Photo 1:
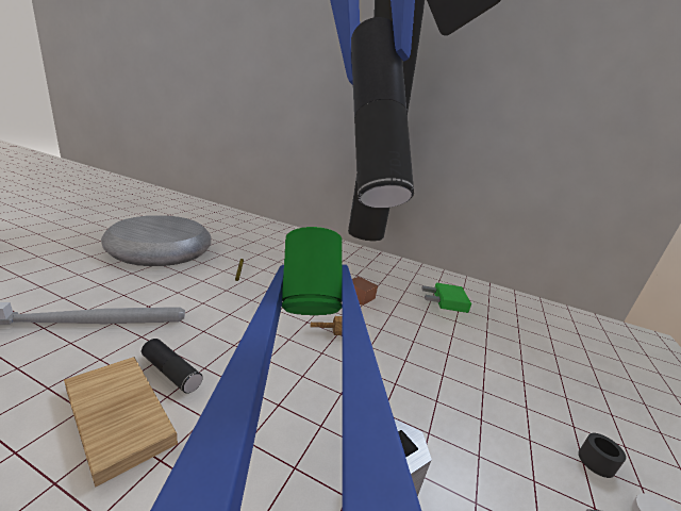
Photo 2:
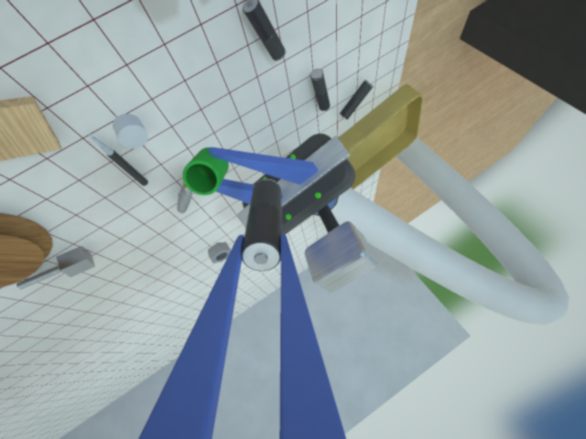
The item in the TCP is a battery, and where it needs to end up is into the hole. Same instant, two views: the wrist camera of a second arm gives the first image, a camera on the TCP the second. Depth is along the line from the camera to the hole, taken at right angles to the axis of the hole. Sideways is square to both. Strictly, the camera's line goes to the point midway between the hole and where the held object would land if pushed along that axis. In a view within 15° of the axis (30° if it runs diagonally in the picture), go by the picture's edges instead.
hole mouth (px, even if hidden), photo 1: [314, 238]
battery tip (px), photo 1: [385, 197]
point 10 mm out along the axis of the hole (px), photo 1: [314, 210]
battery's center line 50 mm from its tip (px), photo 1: [375, 39]
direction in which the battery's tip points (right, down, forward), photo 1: [0.03, 0.97, -0.24]
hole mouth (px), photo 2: [201, 178]
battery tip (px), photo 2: [267, 191]
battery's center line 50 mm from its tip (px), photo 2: [261, 257]
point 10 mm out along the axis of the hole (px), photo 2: [195, 186]
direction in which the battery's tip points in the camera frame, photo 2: [-0.03, -0.58, 0.82]
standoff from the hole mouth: 0.6 mm
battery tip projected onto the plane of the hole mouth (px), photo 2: [267, 190]
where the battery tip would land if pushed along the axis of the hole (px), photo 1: [385, 199]
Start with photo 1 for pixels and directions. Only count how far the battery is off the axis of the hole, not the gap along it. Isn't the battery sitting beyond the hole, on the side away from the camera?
No
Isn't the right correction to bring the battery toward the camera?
No
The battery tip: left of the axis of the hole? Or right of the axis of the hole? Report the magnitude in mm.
right, 20.7 mm
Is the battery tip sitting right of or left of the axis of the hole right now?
right
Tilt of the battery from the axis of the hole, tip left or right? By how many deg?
right, 2 deg
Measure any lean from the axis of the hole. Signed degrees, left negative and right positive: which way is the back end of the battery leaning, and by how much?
-2°
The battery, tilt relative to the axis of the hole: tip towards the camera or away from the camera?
away
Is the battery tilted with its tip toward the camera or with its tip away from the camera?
It's tilted 4° with its tip away from the camera.
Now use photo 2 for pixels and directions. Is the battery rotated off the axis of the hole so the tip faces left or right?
left
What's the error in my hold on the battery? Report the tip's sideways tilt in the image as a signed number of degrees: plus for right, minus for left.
-3°
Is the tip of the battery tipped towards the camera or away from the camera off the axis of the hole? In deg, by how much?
towards, 3 deg
